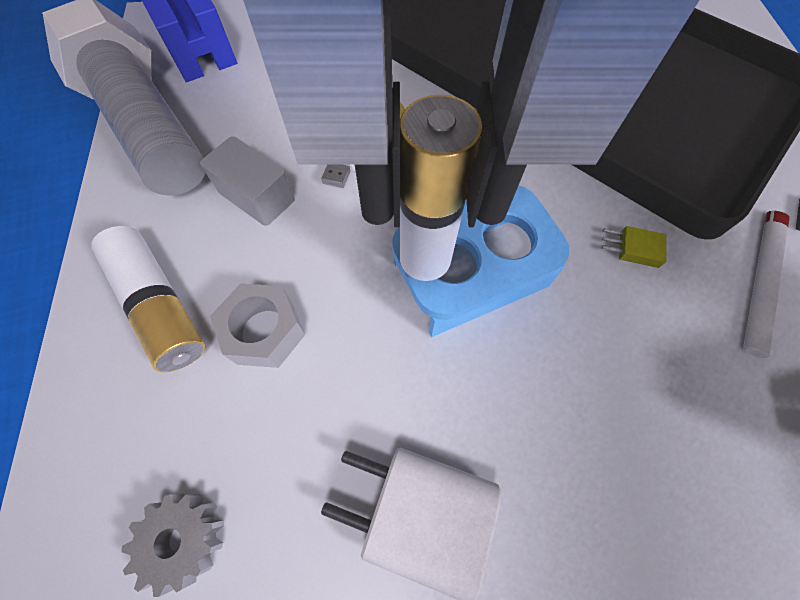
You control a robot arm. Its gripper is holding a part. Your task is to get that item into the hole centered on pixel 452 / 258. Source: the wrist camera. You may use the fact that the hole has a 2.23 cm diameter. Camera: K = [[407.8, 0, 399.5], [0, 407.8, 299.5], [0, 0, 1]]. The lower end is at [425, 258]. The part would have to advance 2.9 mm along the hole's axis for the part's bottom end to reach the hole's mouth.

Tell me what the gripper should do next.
Shift the part 11 mm right and 4 mm away from the camera. Then push it straight in.

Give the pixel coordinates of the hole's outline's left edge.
[426, 253]

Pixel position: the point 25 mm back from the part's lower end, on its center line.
[429, 223]

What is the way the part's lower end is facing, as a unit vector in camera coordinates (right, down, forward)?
[0.00, 0.39, 0.92]

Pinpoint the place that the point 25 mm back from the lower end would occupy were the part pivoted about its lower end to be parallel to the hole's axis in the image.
[429, 223]

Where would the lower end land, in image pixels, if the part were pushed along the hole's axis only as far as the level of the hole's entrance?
[424, 261]
